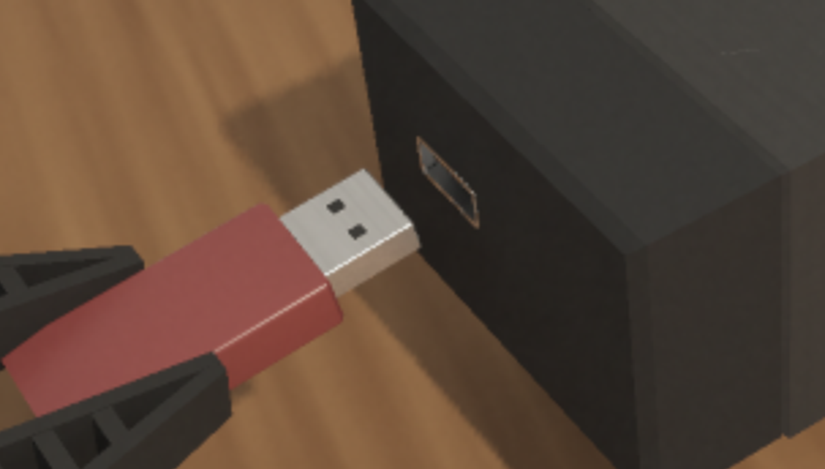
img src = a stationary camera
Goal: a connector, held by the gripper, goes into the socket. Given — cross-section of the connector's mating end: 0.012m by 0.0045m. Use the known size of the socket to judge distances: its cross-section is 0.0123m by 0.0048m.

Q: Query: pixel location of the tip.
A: [393, 207]
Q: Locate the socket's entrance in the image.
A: [447, 181]
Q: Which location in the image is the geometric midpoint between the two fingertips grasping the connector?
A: [180, 328]
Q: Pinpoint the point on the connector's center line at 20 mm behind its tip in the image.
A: [244, 295]
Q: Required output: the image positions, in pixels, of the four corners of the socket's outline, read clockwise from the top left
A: [419, 140], [472, 194], [476, 223], [424, 169]
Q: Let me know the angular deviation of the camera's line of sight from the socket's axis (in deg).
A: 71
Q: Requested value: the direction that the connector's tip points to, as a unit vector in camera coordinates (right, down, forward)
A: [0.79, -0.50, 0.36]
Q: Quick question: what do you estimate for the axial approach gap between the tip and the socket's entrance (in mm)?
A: 7.4
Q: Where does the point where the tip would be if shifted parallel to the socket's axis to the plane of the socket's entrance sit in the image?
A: [447, 181]
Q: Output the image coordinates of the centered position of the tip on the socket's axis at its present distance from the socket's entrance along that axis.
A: [393, 207]
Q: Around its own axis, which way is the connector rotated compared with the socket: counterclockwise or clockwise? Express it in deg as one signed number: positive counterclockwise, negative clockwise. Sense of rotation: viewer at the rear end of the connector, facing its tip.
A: 0
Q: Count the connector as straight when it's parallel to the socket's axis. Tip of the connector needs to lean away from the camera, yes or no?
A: Yes
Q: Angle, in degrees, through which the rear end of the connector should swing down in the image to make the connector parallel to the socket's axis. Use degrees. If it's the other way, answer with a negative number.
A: -5
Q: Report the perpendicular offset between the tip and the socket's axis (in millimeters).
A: 0.1
